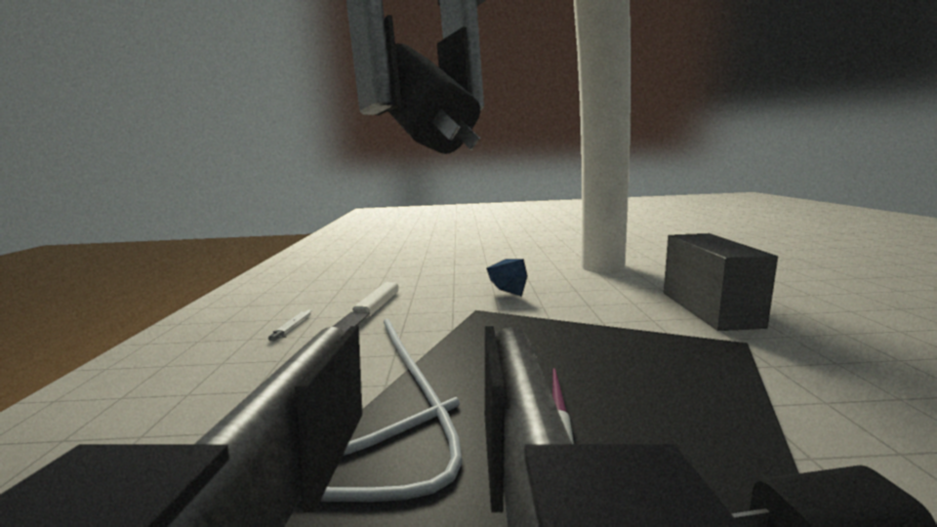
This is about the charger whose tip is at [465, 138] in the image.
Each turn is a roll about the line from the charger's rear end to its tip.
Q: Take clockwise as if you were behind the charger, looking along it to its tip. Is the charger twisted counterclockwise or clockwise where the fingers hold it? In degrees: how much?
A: Counterclockwise, 23°
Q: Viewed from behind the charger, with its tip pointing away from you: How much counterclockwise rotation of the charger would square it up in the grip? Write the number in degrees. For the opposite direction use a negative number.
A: -23
